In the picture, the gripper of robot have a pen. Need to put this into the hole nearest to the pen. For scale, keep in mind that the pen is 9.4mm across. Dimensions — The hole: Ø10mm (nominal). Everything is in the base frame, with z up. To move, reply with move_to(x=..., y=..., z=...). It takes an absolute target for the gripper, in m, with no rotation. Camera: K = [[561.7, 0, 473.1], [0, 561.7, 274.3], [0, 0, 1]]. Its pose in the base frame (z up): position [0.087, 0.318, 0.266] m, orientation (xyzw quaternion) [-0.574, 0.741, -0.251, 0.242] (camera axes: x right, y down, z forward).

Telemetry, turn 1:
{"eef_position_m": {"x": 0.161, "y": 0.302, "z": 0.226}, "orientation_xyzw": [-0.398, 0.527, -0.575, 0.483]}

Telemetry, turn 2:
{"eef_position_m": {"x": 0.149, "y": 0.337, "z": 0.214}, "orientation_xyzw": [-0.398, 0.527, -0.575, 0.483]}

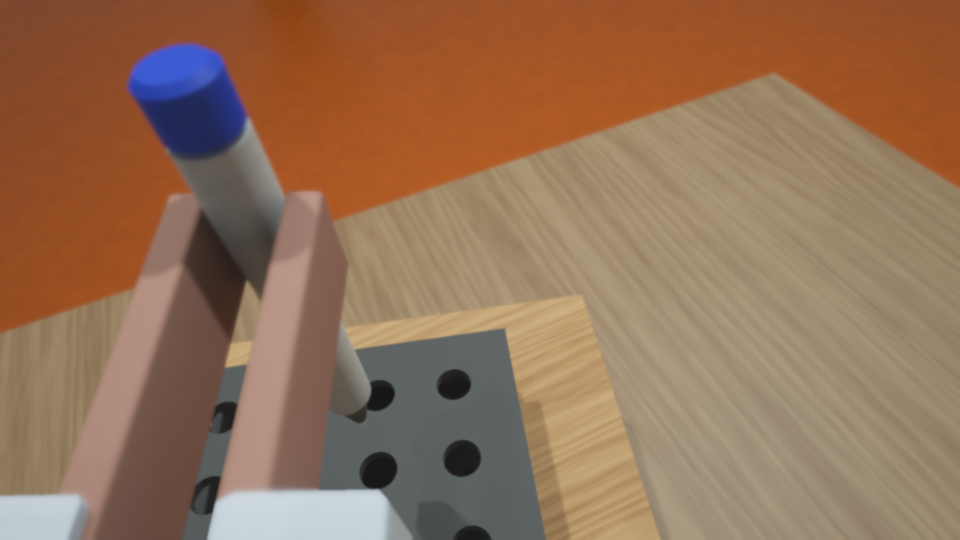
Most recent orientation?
[-0.398, 0.527, -0.575, 0.483]
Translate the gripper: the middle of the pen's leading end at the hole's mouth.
move_to(x=0.151, y=0.339, z=0.185)
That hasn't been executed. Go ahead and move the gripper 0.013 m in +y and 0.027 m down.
move_to(x=0.149, y=0.350, z=0.187)
